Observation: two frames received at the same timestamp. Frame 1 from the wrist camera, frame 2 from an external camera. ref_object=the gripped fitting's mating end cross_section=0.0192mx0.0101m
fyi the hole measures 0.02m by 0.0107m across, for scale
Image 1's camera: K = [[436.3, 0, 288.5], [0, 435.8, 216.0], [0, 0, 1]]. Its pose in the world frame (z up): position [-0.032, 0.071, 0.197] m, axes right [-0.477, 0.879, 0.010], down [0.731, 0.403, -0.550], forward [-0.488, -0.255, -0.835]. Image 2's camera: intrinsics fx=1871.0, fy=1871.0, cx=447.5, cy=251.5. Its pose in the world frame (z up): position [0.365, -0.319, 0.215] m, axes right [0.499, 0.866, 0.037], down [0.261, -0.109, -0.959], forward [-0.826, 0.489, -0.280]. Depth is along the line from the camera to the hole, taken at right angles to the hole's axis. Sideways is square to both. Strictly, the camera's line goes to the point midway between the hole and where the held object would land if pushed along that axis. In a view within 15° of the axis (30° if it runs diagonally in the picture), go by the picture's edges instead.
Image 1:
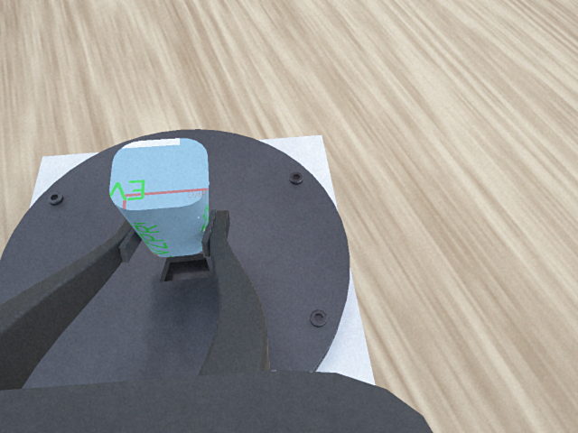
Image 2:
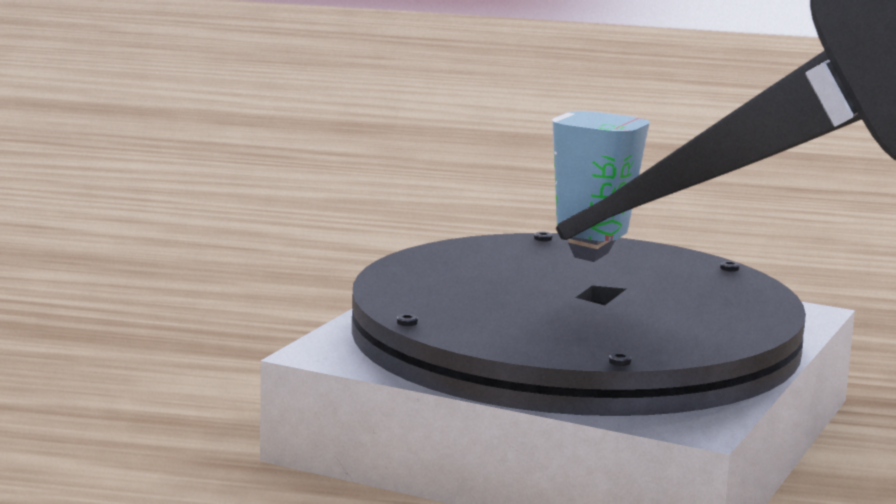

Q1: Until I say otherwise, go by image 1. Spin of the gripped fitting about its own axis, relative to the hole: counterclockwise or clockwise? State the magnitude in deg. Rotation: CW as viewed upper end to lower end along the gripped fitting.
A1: counterclockwise, 1 degree

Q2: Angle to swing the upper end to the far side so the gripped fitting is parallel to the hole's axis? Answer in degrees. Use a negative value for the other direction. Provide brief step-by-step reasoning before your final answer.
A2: If it were straight, the gripped fitting would be seen about 32° from end-on
It's seen about 31° from end-on
Its upper end leans 32 - 31 = 1° to the near side, so its lower end points to the far side
Final answer: +1

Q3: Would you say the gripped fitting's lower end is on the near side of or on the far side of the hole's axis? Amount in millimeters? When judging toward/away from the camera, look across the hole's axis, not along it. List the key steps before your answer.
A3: Image 1: lower end at (182, 243), hole at (185, 267)
Image 2: lower end at (590, 255), hole at (599, 294)
Let g be the gap along the axis, d the offset away from image 1's camera, and s the offset to the right in image 1
s ≈ 2.1 mm
In image 1 it looks 8.7 mm out along the axis: 0.49 g + 0.87 d - 0.01 s = 8.7
In image 2 it looks 11.5 mm out along the axis: 0.95 g + 0.3 s = 11.5
Solving: g = 11.4 mm, d = 3.6 mm
Final answer: far side, 3.6 mm

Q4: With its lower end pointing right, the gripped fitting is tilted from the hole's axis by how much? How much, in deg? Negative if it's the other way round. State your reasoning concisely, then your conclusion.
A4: Lower end at (182, 243)
30 mm back along its center line: (167, 196)
If it were straight, that would be at (163, 195)
The difference has a component of 3.4 px right
At about 3.26 px/mm, that's 3.4 / 3.26 = 1.0 mm
Its upper end leans asin(1.0 / 30) = 2° that way, so its lower end points left
Final answer: -2
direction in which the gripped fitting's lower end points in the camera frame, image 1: [-0.05, 0.55, 0.83]
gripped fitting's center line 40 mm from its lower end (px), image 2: (600, 127)
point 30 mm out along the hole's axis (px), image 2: (605, 199)
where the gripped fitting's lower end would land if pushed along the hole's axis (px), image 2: (588, 291)
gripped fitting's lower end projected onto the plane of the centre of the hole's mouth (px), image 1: (187, 257)

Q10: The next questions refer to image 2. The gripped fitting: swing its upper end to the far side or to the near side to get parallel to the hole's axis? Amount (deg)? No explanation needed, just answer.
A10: near side, 2 degrees

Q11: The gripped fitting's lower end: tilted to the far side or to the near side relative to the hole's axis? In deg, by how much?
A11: near side, 2 degrees
